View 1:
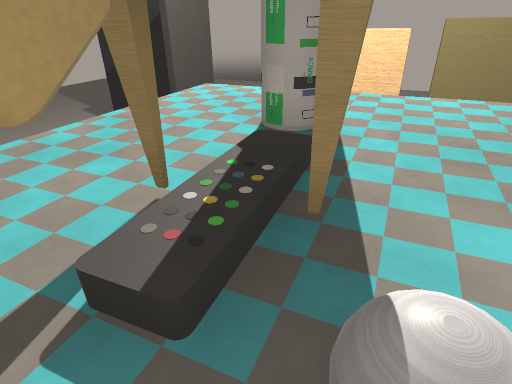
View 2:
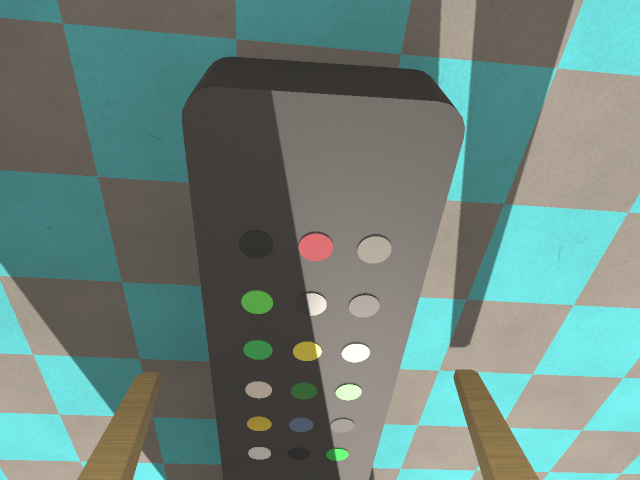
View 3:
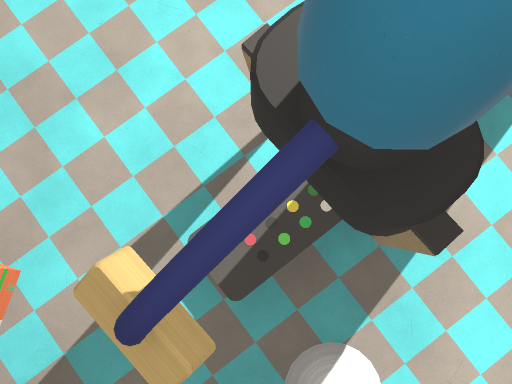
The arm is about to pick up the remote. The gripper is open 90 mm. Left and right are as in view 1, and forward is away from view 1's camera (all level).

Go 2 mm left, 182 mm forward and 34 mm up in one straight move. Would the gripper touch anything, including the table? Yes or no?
Yes
